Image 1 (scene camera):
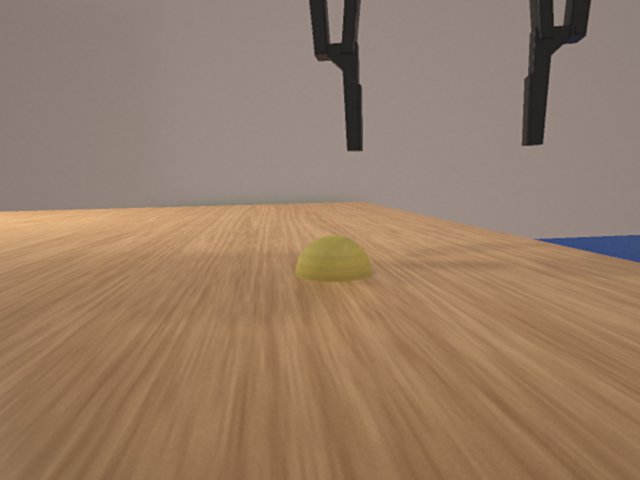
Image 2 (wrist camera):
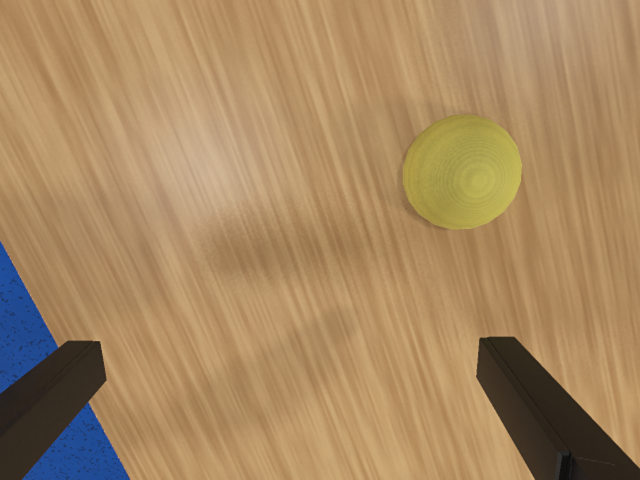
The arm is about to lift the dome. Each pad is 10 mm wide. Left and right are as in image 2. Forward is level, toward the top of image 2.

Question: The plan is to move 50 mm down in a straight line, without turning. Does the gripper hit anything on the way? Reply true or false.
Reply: false
